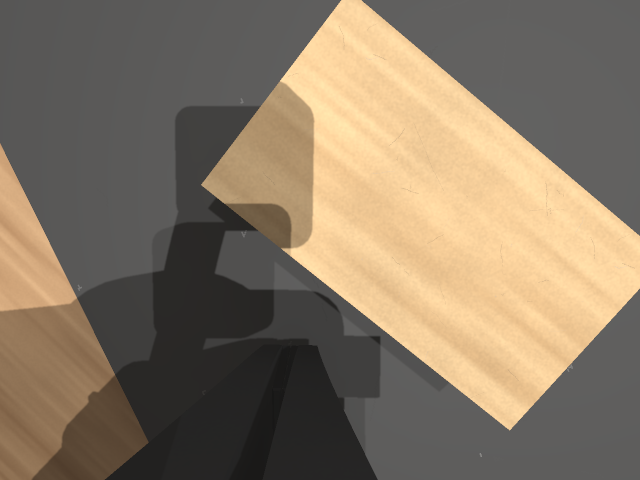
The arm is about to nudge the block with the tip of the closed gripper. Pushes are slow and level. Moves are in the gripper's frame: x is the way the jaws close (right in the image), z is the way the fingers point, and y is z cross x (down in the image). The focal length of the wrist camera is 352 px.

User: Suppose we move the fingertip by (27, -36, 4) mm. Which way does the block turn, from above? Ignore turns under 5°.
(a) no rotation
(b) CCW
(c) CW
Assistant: a

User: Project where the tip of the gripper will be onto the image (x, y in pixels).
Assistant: (382, 249)

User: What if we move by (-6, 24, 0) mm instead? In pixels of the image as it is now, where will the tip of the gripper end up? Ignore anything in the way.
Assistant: (272, 435)

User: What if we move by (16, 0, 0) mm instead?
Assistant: (344, 366)

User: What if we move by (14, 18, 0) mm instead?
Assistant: (336, 418)

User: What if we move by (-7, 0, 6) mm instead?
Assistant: (272, 355)
